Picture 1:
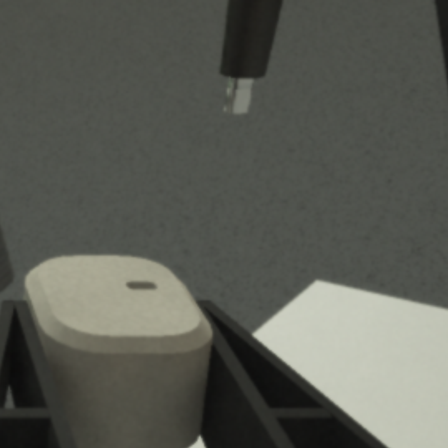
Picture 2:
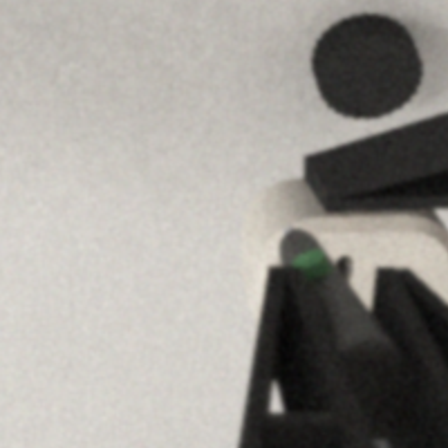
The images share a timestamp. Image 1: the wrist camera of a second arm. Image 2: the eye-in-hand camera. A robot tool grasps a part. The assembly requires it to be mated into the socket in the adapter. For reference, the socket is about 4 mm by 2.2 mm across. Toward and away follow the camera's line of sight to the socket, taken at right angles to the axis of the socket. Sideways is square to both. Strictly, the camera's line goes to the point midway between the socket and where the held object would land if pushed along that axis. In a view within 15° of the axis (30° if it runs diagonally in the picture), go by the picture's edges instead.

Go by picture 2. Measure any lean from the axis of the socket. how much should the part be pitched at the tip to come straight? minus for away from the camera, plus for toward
+2°
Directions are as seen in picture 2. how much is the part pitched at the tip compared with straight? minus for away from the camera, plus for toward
-2°
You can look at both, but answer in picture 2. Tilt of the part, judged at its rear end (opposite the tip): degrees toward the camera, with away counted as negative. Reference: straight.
2°
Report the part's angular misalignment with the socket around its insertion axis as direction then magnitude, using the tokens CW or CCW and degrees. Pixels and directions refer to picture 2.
CCW 24
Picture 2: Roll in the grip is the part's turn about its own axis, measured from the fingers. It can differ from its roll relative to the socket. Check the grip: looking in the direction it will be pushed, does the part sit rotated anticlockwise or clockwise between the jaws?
It sits rotated anticlockwise between the jaws.
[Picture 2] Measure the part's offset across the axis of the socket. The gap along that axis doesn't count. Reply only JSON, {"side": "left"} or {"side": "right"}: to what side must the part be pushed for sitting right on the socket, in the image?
{"side": "right"}
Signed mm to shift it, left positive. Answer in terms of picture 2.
-4 mm
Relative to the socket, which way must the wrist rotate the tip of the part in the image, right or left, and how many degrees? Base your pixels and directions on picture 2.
Right, 2 degrees
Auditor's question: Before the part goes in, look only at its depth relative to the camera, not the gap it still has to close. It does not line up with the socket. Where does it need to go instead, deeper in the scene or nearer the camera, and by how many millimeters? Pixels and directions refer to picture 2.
Deeper in the scene, 17 mm
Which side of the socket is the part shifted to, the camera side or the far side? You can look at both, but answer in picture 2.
The camera side, 17 mm.
